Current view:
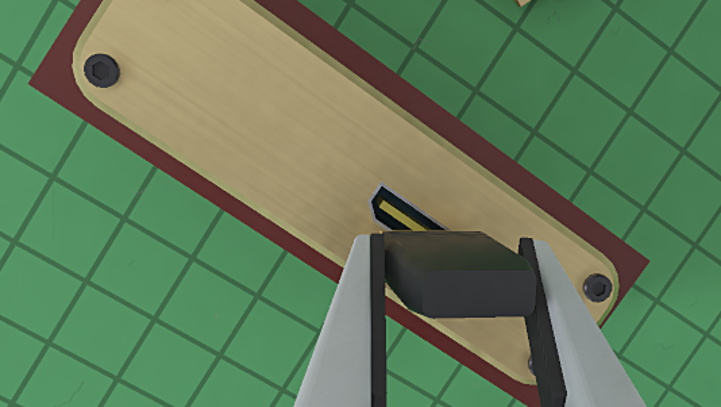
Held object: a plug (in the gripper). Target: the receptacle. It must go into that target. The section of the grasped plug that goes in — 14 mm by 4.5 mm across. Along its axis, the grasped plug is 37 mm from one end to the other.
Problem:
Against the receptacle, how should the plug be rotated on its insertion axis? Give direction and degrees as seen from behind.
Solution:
Clockwise 33°

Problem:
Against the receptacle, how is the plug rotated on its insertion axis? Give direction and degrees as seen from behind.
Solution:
Anticlockwise 33°

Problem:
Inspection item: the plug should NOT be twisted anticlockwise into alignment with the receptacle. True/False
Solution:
True

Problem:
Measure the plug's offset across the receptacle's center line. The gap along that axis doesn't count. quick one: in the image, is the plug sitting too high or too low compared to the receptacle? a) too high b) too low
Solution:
b

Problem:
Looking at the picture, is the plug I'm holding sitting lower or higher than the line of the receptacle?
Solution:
lower

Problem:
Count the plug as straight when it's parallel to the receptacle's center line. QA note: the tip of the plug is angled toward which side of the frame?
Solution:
Left

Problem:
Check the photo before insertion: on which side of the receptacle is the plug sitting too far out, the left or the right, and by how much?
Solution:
The right, 1.7 mm

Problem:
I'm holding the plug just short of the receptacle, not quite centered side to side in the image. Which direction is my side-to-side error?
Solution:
Rightward.

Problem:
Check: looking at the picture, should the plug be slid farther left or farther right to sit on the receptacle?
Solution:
Farther left
